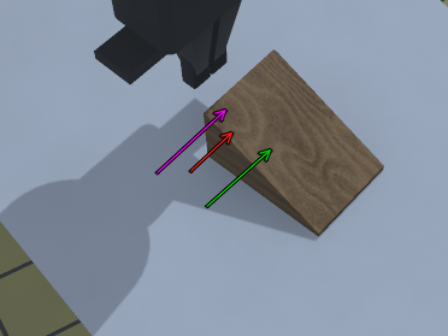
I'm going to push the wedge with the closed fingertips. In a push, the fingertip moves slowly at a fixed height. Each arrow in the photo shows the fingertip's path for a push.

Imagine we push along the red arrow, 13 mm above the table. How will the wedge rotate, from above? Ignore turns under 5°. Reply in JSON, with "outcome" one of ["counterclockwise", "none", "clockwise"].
{"outcome": "clockwise"}
